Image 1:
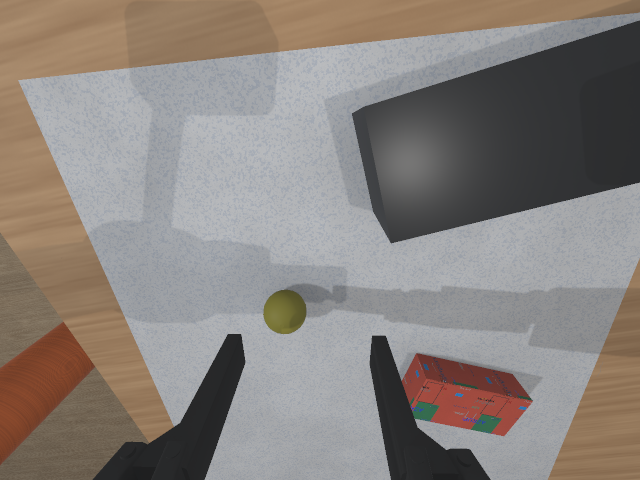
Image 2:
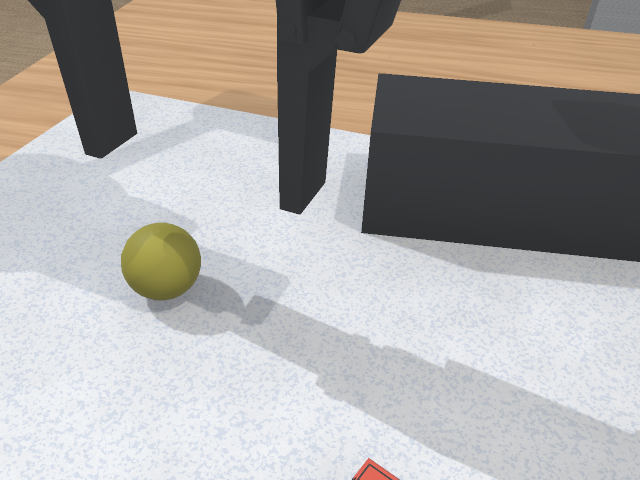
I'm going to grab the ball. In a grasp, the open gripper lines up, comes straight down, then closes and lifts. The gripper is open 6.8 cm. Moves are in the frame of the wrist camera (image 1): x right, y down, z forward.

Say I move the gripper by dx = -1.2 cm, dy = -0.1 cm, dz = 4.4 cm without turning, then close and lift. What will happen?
It's held firmly, and lifts cleanly.

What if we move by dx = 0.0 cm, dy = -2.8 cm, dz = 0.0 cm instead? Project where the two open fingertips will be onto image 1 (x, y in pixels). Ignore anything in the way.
(243, 297) and (370, 298)

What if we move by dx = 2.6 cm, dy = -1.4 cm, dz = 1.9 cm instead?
(296, 313) and (408, 314)
